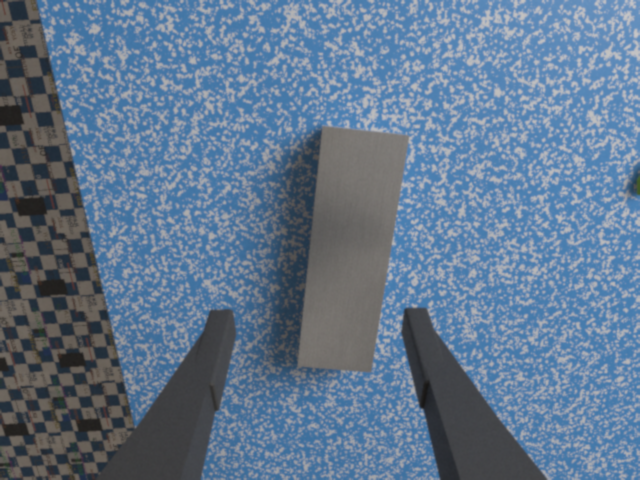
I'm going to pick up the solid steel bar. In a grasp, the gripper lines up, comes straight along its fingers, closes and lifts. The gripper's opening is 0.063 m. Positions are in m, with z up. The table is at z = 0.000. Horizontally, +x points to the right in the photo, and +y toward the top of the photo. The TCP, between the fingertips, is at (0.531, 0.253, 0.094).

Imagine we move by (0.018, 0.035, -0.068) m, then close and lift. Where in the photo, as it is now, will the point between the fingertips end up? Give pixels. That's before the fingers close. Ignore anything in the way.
(352, 196)

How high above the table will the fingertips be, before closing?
0.025 m

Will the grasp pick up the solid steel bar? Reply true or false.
false
